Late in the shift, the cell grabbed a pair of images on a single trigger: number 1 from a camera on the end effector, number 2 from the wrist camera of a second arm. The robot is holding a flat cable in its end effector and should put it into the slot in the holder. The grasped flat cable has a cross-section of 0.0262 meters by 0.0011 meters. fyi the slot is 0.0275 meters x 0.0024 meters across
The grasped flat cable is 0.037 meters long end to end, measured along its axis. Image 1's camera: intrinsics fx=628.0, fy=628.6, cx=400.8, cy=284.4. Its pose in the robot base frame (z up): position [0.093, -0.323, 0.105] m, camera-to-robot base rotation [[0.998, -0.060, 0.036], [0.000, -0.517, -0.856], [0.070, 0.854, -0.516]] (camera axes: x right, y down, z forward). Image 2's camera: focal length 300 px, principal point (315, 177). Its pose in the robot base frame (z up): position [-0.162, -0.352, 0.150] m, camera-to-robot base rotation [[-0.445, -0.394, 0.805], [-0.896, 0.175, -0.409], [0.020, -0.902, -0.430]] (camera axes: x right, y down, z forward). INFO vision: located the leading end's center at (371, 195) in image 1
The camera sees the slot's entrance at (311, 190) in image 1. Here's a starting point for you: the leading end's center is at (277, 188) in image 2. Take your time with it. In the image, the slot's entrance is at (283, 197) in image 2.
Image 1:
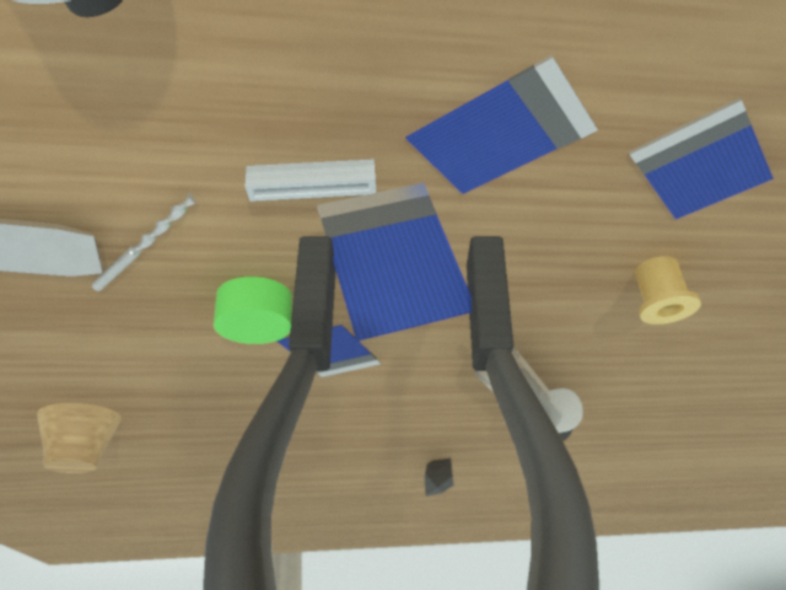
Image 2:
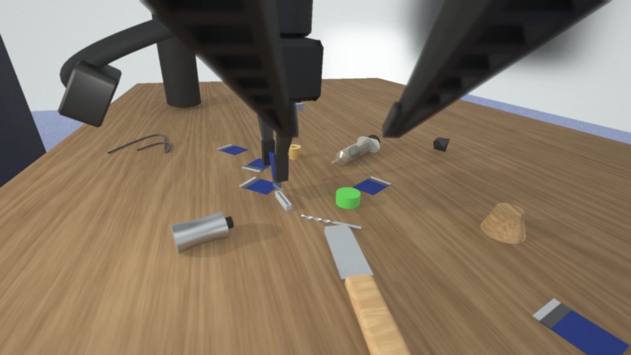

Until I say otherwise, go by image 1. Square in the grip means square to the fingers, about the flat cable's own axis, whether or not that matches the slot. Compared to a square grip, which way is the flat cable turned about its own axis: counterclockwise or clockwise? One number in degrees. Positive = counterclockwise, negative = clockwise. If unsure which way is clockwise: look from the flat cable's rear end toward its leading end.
-2

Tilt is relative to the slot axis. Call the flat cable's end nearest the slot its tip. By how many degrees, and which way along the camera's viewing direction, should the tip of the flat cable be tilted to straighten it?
2° toward the camera

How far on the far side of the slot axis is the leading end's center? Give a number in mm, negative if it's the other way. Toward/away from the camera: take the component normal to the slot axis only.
-1.5

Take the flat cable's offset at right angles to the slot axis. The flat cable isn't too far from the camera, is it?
No, it isn't.

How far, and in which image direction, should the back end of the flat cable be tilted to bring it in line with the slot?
13° to the left

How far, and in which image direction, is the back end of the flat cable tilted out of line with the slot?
13° to the right

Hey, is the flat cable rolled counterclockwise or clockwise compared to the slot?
clockwise

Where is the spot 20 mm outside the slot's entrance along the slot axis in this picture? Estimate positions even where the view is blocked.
(311, 259)

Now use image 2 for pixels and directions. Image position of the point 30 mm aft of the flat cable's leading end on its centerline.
(273, 159)

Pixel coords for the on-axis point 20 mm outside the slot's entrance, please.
(282, 179)

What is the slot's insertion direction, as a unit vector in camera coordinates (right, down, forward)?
[-0.02, 0.90, 0.43]

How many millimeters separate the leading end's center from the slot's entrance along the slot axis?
3.0 mm

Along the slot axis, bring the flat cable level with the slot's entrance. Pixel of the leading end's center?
(277, 191)

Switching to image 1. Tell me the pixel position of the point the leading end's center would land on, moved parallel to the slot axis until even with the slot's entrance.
(370, 185)
